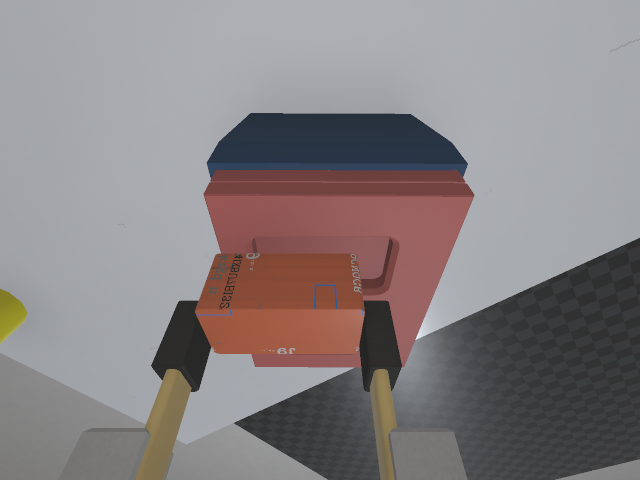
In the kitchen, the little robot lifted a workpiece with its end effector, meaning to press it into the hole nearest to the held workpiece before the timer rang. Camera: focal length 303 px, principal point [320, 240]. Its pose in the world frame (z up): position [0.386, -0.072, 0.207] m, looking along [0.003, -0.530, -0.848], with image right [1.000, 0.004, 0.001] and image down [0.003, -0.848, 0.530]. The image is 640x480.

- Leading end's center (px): [288, 278]
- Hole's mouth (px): [322, 268]
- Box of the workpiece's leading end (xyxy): [213, 253, 358, 299]
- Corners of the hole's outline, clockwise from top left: [249, 240], [395, 240], [383, 292], [259, 291]
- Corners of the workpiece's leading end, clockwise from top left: [213, 253], [358, 253], [352, 299], [229, 299]
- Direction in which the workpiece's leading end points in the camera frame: [0.00, -0.67, 0.74]
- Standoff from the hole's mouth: 7.5 mm
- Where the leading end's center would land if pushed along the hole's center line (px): [290, 262]

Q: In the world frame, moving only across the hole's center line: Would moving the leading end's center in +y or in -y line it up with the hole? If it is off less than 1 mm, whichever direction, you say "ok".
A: -y

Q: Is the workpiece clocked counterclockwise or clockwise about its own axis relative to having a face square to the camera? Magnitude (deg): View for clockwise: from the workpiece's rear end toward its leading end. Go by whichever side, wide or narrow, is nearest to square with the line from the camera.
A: Counterclockwise, 8°

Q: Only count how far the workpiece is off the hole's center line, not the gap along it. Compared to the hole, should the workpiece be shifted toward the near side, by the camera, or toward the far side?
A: Toward the far side, 2.3 mm.

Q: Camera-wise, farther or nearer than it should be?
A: Nearer

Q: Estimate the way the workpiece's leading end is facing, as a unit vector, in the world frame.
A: [0.00, 0.17, -0.99]

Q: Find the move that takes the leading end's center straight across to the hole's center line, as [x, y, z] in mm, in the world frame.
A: [11.8, -2.9, -0.5]
